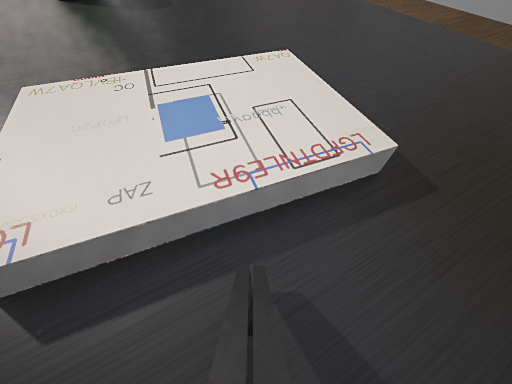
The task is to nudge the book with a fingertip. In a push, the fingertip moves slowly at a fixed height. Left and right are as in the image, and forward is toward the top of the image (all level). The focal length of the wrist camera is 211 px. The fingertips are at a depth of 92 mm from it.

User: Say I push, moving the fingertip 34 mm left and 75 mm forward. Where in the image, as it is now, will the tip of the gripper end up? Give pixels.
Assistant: (199, 148)

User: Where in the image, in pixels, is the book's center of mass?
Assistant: (194, 128)

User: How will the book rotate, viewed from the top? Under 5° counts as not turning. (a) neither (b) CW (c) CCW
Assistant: a
